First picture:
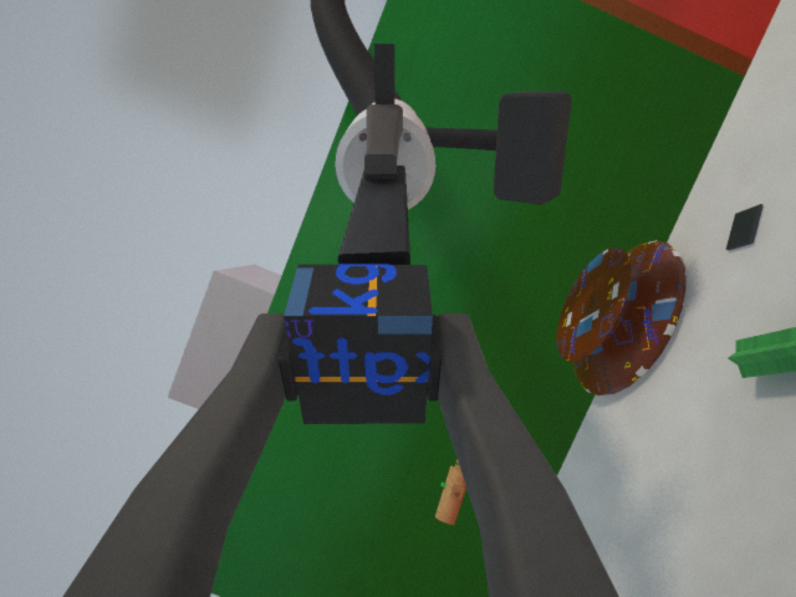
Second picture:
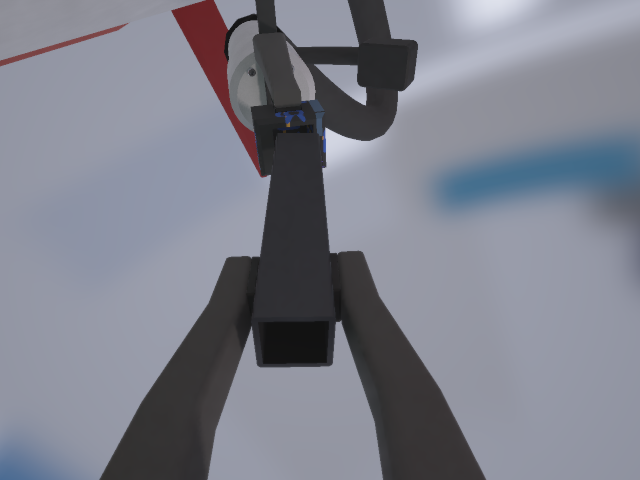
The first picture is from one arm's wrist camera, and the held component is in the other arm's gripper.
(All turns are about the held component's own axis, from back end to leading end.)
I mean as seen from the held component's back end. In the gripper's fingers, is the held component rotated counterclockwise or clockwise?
clockwise
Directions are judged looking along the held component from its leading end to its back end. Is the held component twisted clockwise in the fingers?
no
